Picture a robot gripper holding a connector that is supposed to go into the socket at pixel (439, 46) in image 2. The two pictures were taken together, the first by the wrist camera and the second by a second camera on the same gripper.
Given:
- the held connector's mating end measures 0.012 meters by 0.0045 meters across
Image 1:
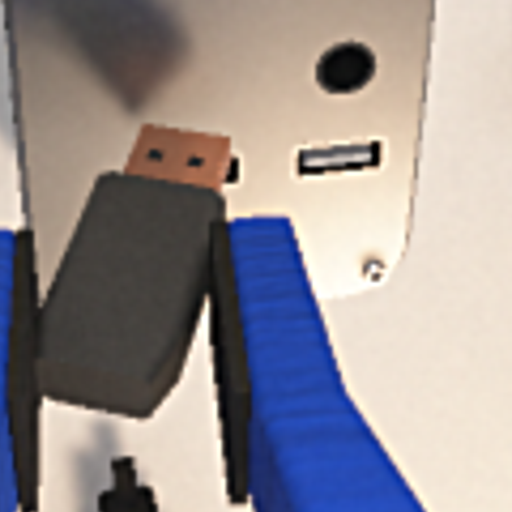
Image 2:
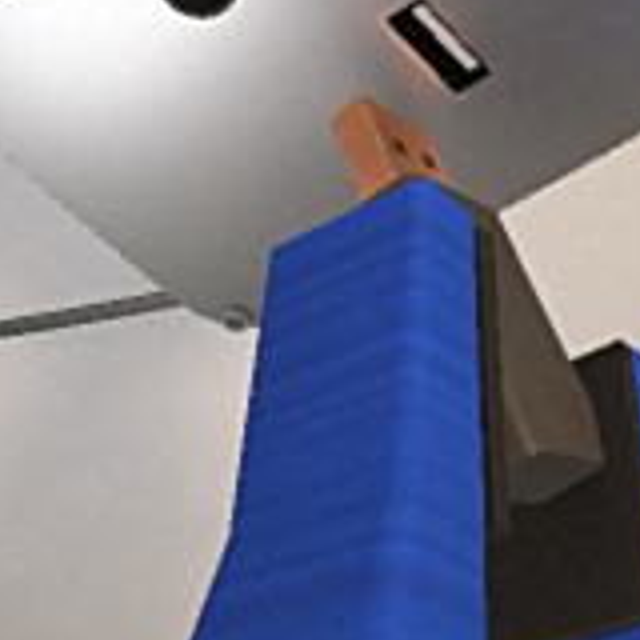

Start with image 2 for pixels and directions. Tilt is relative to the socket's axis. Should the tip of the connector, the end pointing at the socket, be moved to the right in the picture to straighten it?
Yes

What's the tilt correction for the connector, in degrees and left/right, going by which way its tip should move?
20° right

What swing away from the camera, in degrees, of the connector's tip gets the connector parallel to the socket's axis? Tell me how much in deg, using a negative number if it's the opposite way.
+14

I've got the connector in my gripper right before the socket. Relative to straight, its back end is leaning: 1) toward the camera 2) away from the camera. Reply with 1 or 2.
2

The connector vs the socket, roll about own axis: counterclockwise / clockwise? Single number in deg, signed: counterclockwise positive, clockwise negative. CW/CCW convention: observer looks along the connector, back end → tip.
+1

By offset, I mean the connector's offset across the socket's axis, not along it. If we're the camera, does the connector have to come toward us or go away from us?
toward us

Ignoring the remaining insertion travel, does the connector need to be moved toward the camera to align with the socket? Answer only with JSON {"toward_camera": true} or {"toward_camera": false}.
{"toward_camera": true}

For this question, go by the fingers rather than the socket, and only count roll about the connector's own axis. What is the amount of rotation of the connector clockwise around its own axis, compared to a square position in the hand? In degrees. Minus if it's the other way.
-2
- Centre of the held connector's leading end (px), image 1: (187, 141)
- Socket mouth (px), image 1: (194, 173)
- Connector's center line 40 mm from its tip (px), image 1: (96, 379)
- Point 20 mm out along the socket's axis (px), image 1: (219, 269)
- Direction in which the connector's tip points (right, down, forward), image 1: [0.29, -0.62, 0.72]
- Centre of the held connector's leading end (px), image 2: (379, 123)
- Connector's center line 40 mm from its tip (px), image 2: (531, 464)
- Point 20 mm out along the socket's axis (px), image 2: (441, 175)
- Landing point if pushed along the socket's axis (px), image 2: (380, 97)
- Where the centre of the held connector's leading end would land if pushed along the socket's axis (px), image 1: (182, 121)
